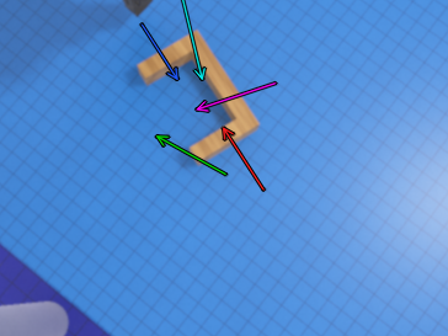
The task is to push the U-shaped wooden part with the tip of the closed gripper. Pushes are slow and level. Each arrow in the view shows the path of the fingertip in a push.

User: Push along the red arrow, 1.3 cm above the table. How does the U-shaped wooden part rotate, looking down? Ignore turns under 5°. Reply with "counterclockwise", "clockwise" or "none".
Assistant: none
